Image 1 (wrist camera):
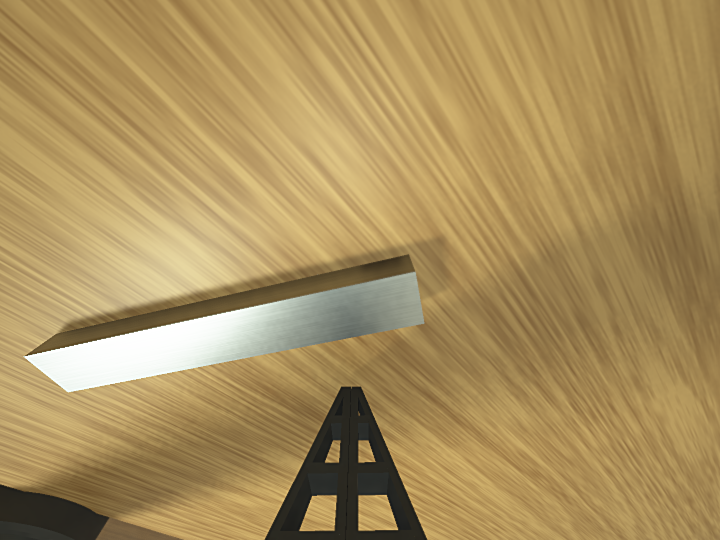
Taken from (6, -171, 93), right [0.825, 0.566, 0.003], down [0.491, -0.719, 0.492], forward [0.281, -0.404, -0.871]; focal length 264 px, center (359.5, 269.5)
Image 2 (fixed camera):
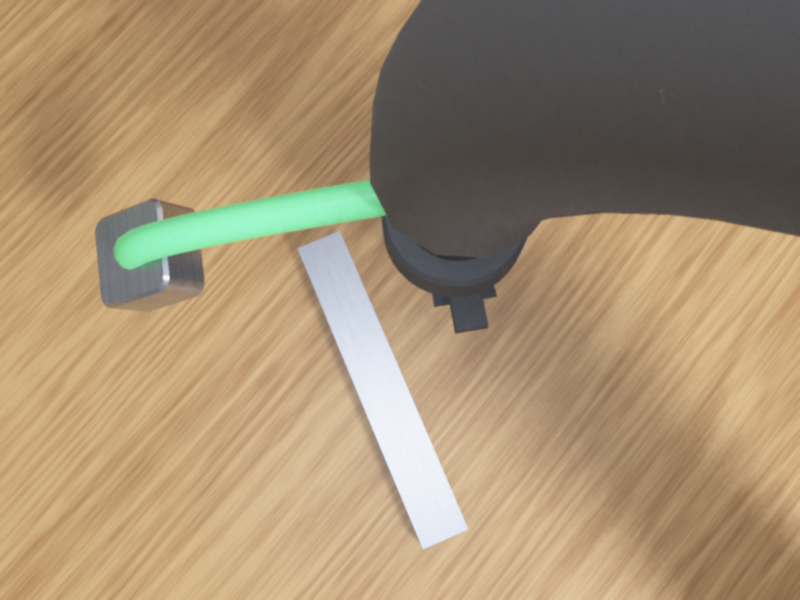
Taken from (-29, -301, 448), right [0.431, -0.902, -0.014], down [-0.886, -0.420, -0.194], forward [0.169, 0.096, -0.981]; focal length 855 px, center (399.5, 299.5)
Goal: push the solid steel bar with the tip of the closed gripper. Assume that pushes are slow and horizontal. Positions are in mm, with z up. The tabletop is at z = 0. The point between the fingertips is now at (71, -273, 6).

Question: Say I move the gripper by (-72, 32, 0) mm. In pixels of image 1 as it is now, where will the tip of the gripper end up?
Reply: (241, 280)

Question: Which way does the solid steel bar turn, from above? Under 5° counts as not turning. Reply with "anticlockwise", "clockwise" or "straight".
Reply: anticlockwise

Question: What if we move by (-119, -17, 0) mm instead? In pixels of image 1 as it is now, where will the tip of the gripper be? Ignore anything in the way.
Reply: (86, 309)

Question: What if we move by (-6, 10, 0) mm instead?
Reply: (352, 377)

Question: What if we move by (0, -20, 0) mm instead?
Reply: (331, 412)

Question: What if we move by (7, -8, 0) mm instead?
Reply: (353, 405)

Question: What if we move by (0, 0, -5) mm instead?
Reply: (351, 383)
